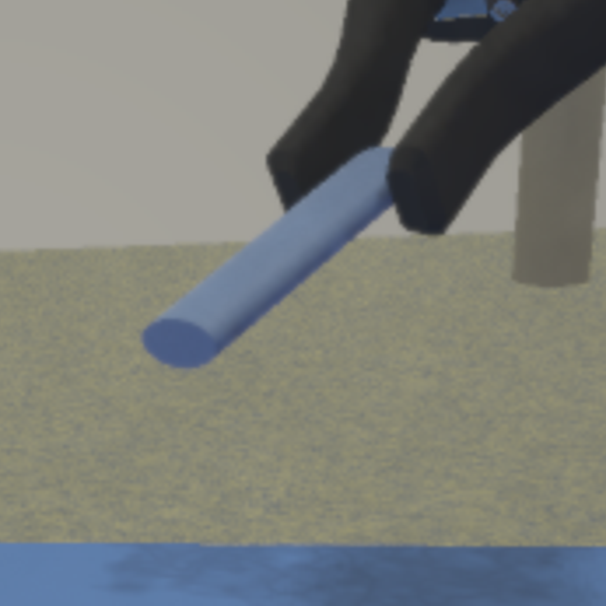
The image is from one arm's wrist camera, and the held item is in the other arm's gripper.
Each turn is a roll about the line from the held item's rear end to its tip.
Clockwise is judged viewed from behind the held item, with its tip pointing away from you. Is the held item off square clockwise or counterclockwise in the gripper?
Clockwise
